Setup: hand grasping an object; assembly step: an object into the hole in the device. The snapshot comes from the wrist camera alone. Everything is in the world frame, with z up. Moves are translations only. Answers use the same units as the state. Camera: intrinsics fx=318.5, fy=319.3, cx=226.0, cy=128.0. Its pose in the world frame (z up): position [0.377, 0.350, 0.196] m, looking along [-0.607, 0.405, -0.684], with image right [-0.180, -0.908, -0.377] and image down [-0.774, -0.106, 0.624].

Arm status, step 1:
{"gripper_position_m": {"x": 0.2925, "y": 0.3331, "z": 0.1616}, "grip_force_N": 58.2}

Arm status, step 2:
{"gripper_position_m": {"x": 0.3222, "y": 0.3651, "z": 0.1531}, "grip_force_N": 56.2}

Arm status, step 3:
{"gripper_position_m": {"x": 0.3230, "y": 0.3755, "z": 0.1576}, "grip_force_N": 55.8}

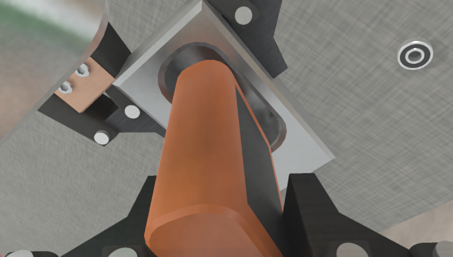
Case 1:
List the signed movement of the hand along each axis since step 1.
{"x": 0.0305, "y": 0.0424, "z": -0.0040}

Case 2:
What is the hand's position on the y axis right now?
0.3755 m

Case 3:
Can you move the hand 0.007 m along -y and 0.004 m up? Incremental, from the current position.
{"x": 0.0000, "y": -0.0070, "z": 0.0040}
